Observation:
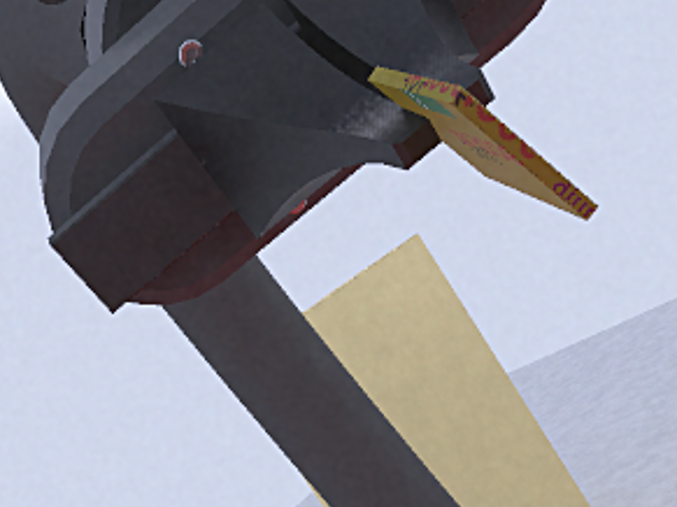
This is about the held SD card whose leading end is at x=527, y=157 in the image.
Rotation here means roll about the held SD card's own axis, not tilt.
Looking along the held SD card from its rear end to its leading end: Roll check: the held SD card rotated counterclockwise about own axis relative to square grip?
no
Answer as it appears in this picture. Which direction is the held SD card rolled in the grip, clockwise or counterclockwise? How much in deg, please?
18° counterclockwise
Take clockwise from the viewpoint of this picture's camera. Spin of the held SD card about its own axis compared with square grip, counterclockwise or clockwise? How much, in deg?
18° counterclockwise
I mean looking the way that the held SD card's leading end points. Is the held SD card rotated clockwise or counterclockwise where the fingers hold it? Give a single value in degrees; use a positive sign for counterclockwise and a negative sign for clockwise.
-18
